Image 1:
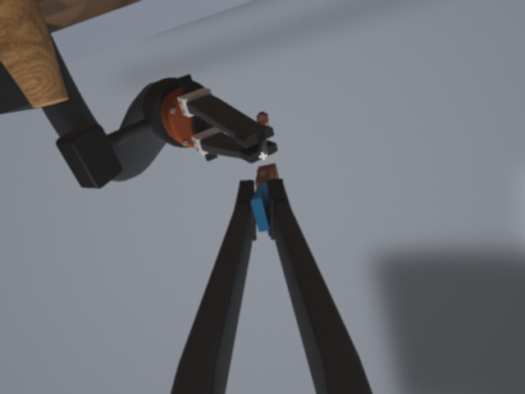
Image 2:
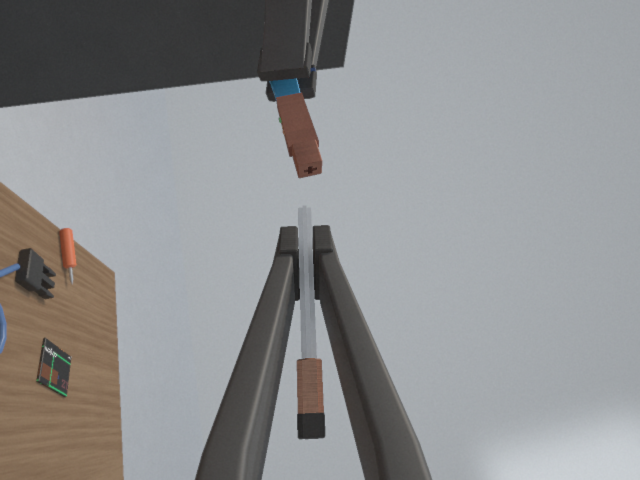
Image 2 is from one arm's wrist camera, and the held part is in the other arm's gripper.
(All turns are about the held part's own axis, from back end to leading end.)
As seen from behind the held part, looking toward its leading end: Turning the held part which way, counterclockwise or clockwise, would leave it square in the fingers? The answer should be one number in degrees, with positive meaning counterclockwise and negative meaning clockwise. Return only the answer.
-11.0
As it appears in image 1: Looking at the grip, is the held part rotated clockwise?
no
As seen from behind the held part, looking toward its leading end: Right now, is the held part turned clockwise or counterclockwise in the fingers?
counterclockwise
